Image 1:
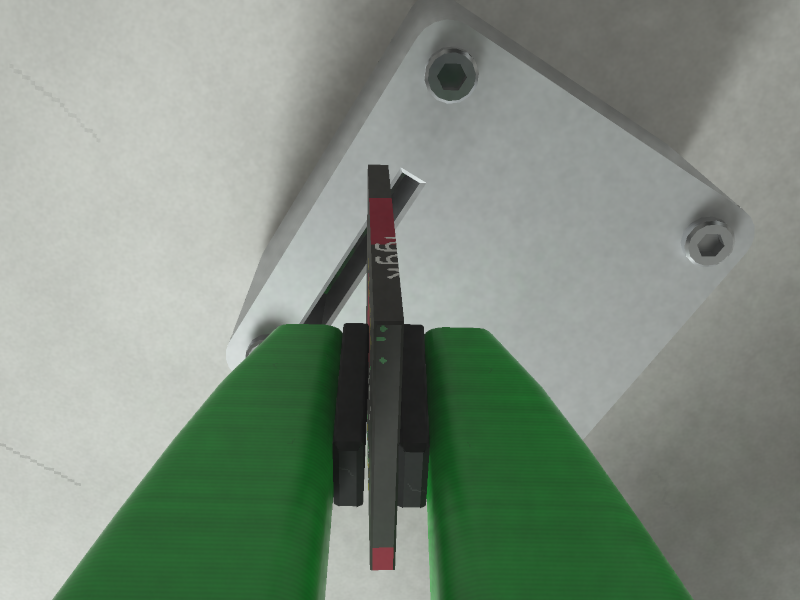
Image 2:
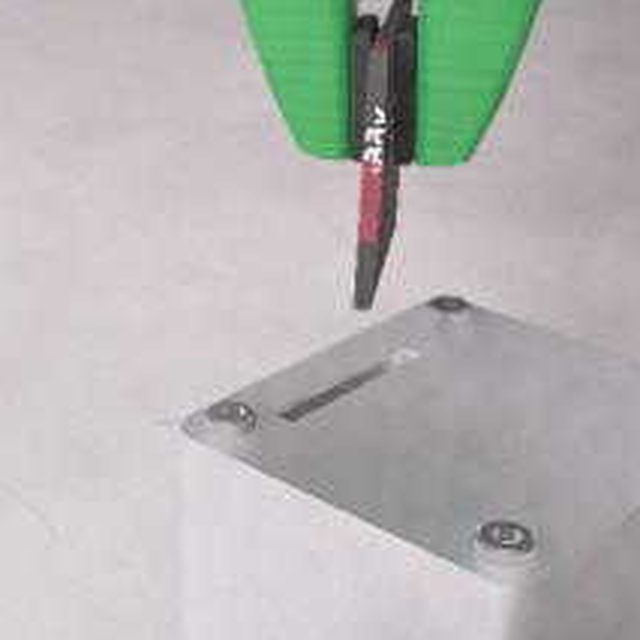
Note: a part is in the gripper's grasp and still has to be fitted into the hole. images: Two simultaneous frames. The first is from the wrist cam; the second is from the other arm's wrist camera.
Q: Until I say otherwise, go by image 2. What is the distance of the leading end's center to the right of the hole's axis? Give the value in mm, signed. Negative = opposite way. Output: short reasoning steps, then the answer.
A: Leading end at (375, 267), hole at (348, 382)
Gap along the axis ≈ 14.0 mm
Pushed straight in, it lands at (372, 368)
Its miss has a component of 23.0 px to the right
Scale that way ≈ 7.94 px/mm
Offset = 23.0 / 7.94 = 2.9 mm
So: 2.9

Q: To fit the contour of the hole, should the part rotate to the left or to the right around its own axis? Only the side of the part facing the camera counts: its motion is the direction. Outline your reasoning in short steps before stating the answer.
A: Across its leading end, its midline runs from (367, 266) to (383, 268)
Matched to the hole, that would run from (368, 264) to (382, 270)
So it's rolled about 31° to the right
So: Left

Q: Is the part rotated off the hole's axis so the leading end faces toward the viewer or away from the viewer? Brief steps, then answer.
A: If it were straight, the part would be seen about 68° from end-on
It's seen about 64° from end-on
Its rear end leans 68 - 64 = 4° toward the viewer, so its leading end points away from the viewer
So: Away

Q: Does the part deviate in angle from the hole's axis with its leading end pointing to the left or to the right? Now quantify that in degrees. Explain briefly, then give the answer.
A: Leading end at (375, 267)
30 mm back along its center line: (391, 36)
If it were straight, that would be at (383, 31)
The difference has a component of 8.3 px to the right
At about 8.61 px/mm, that's 8.3 / 8.61 = 1.0 mm
Its rear end leans asin(1.0 / 30) = 2° that way, so its leading end points to the left
So: Left, 2 degrees

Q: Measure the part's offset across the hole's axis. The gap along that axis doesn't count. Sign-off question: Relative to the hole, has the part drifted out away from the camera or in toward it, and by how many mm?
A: Out away from the camera, 4.2 mm

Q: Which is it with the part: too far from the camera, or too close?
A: Too far from the camera, 4.2 mm.

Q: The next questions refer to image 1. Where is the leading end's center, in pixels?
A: (376, 268)

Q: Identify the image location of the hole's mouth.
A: (359, 257)

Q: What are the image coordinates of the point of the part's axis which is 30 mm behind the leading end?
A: (384, 441)

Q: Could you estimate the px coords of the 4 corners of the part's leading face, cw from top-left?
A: (367, 163), (388, 164), (383, 360), (365, 360)

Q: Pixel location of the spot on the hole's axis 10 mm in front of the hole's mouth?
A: (356, 290)

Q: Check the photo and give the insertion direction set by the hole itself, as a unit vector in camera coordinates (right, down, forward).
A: [0.01, -0.42, 0.91]

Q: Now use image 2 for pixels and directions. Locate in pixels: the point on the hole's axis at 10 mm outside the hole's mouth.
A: (350, 309)

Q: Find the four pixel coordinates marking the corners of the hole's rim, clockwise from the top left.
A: (275, 412), (400, 348), (416, 354), (291, 419)

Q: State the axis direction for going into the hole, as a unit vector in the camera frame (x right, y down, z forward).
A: [0.01, 0.94, 0.35]

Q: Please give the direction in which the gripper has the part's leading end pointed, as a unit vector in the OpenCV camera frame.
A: [-0.02, 0.91, 0.42]

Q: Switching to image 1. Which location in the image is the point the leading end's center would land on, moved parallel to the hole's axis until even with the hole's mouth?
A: (378, 224)

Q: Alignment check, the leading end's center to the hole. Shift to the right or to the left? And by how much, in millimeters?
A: Left, 2.1 mm
